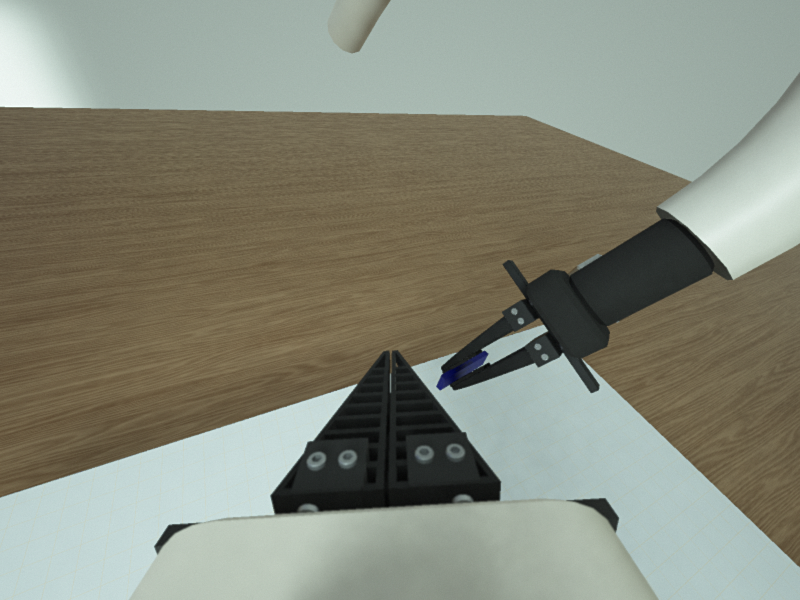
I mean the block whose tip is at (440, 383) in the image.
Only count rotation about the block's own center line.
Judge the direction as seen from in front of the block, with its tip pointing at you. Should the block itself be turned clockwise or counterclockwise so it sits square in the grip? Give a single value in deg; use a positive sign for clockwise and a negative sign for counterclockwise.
24
